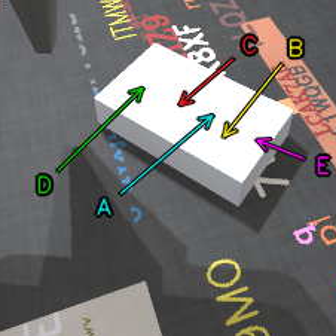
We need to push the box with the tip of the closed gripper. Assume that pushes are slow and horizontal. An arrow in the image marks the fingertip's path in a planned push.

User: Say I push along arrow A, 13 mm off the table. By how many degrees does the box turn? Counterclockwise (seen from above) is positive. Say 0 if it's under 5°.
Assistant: 26
